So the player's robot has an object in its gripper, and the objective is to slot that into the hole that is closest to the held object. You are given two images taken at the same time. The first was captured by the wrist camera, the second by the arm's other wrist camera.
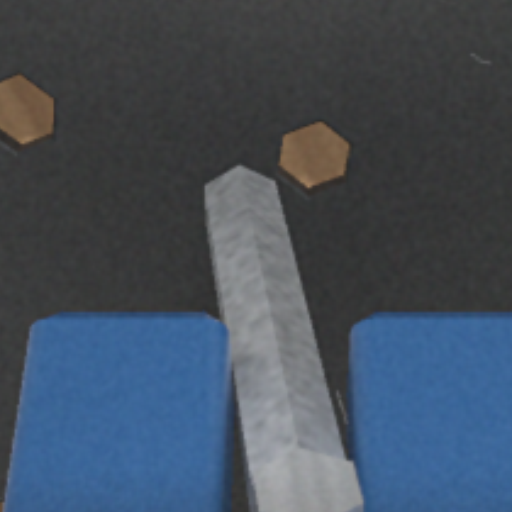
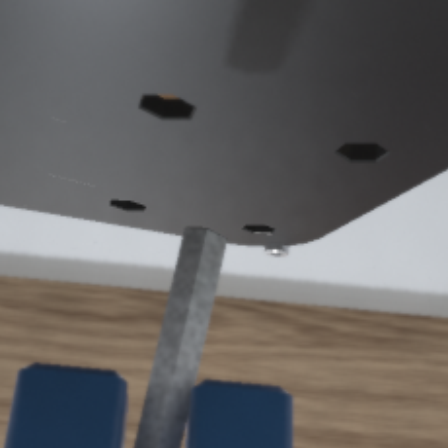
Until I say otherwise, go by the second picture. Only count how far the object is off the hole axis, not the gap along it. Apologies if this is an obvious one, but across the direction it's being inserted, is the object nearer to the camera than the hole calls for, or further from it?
further
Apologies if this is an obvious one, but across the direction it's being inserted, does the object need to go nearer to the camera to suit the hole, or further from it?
nearer
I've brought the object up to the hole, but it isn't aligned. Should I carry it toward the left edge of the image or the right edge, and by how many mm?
The left edge, 6 mm
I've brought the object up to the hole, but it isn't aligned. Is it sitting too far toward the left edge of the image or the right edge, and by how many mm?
The right edge, 6 mm
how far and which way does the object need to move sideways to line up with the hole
6 mm left
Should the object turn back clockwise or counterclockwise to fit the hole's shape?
clockwise
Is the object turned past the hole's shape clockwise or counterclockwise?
counterclockwise
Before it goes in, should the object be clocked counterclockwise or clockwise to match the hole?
clockwise
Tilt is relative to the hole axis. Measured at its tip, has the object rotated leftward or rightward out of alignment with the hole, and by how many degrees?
Rightward, 7.9°
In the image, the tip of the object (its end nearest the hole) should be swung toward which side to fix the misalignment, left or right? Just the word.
left
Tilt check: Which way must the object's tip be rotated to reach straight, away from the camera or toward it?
The tip must be rotated 8.9° toward the camera.
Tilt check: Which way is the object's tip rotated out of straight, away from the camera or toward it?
The tip is rotated 8.9° away from the camera.
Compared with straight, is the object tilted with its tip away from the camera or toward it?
It's tilted with its tip away from the camera.
